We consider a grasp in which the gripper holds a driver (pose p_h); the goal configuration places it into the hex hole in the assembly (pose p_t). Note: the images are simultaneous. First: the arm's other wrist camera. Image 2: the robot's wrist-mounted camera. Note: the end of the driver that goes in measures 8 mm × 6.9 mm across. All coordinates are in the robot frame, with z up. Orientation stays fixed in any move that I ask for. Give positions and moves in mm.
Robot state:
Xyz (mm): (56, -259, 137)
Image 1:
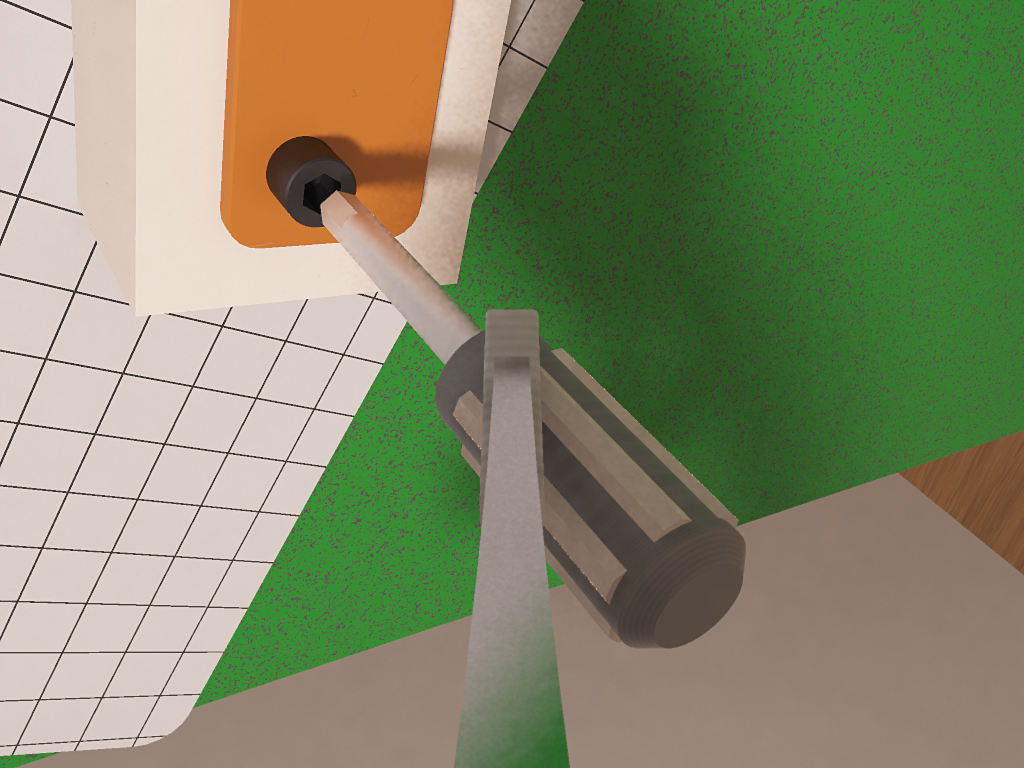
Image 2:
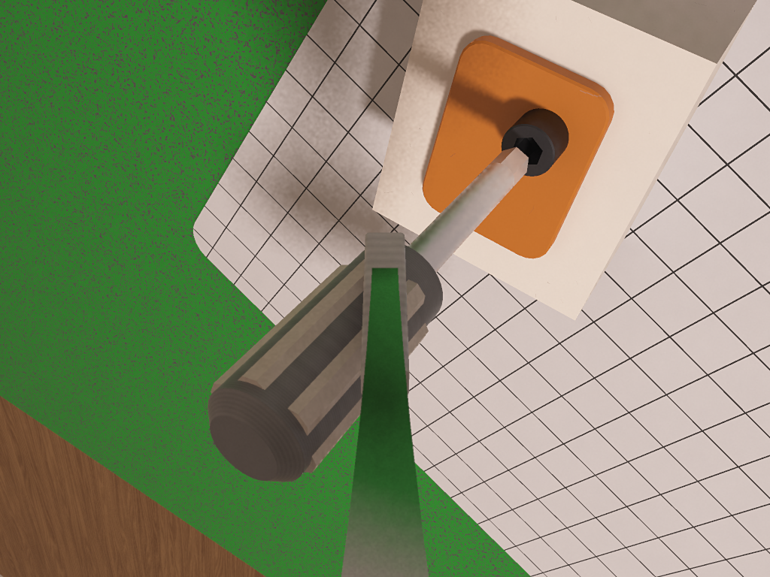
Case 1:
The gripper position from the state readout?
(56, -259, 137)
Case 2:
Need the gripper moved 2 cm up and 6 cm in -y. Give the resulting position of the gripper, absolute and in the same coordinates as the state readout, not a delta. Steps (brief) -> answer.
Now at (56, -259, 137)
Move by (0, -60, 20)
x: 56 + 0 = 56
y: -259 - 60 = -319
z: 137 + 20 = 157
So: (56, -319, 157)
